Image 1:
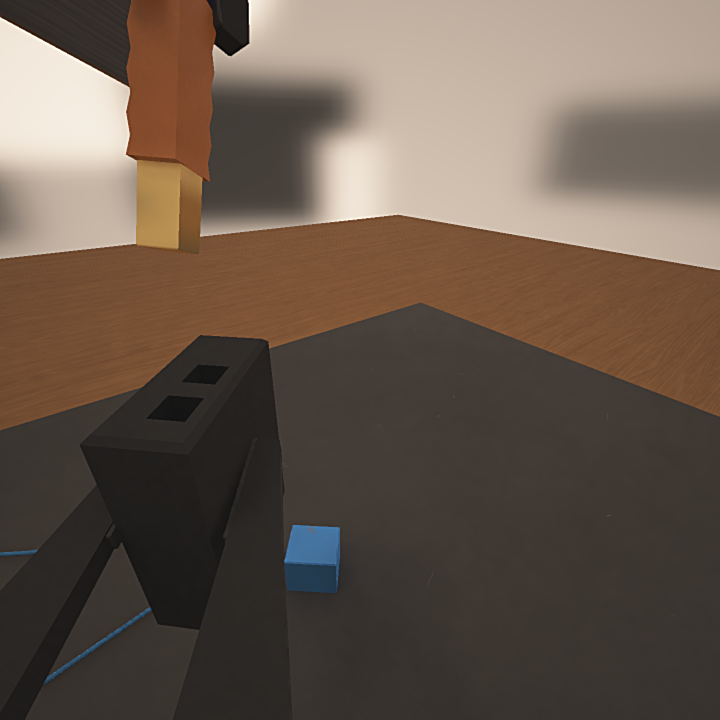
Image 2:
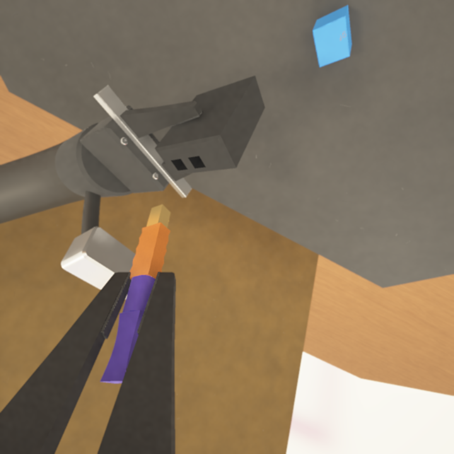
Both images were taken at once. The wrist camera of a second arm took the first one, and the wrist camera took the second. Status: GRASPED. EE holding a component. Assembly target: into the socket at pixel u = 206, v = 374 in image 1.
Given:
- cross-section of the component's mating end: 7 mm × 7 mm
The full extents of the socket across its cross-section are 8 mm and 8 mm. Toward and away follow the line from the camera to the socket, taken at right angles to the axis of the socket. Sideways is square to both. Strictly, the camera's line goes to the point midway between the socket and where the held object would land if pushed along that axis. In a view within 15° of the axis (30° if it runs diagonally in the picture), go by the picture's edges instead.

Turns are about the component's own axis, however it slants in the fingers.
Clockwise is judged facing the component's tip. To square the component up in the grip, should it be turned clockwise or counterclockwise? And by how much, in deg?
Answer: counterclockwise, 23°
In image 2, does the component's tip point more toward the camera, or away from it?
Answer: away
